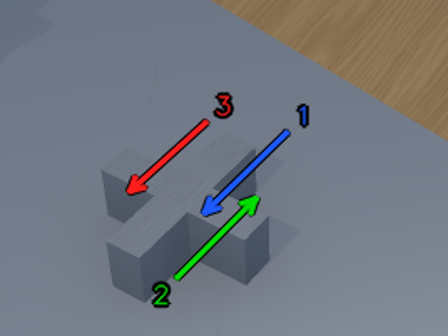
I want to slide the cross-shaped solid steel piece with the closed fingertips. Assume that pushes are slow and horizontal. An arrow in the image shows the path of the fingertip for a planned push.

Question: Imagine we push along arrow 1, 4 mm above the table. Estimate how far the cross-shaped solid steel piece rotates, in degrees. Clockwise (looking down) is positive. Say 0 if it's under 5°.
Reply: 0
